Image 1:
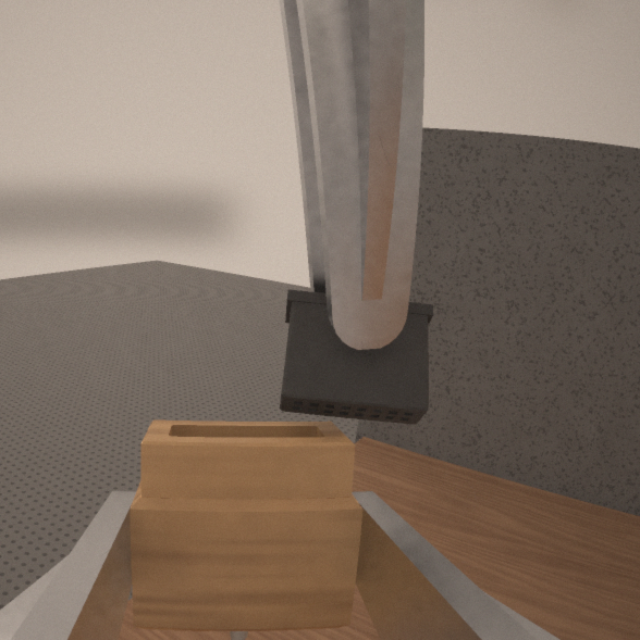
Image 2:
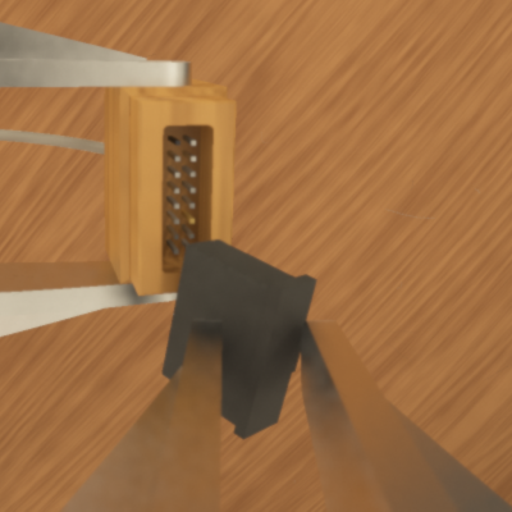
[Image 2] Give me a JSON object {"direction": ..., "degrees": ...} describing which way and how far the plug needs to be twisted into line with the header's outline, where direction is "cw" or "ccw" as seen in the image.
{"direction": "ccw", "degrees": 7}
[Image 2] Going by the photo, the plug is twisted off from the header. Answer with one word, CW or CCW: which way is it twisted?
CW
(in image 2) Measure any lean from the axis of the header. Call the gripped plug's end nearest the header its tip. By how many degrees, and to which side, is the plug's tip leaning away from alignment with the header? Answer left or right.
29 degrees, left
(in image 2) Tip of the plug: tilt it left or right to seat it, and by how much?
Right by 29°
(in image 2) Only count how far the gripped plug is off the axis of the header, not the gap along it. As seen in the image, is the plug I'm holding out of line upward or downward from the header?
downward
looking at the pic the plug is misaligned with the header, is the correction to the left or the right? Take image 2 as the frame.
to the right
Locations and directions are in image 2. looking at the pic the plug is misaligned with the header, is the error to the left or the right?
to the left
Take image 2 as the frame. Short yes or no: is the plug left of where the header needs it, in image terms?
Yes
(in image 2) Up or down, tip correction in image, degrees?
Down 9°
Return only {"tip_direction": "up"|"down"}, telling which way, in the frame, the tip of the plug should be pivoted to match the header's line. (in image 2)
{"tip_direction": "down"}
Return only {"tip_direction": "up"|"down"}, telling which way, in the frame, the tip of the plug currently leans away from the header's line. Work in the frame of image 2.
{"tip_direction": "up"}
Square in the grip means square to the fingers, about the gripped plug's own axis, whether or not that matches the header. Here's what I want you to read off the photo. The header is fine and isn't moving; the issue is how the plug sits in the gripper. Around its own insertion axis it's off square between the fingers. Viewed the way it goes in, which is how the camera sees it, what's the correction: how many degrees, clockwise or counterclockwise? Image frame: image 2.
15 degrees counterclockwise
